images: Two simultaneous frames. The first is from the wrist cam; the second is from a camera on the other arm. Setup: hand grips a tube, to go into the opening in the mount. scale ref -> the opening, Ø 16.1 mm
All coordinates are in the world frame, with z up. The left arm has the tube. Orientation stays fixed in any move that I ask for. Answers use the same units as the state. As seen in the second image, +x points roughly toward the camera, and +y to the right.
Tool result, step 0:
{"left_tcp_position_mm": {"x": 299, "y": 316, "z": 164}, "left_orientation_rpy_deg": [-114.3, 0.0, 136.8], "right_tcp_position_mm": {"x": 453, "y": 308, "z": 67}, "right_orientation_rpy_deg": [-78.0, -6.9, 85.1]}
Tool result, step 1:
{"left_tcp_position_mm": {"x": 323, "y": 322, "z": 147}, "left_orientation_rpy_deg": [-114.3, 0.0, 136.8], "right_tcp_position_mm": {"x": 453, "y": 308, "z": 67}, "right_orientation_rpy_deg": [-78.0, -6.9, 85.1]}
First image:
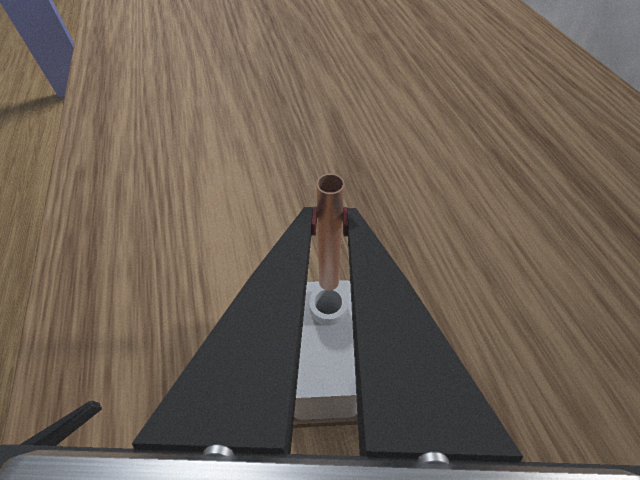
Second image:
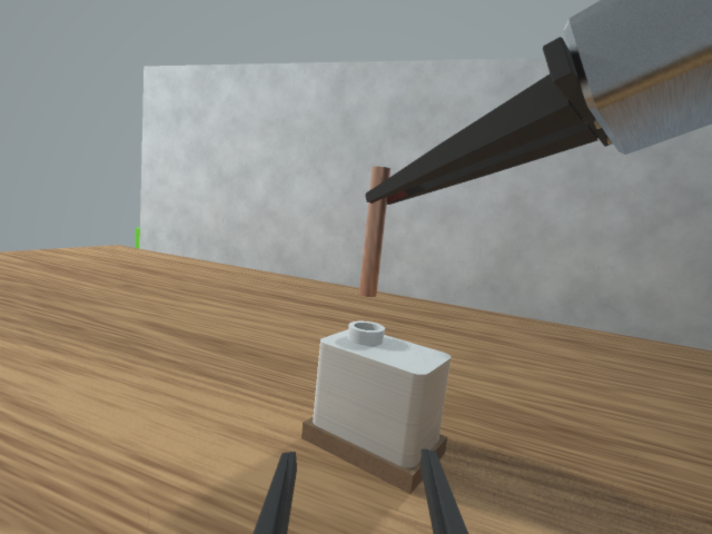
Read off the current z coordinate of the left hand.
147
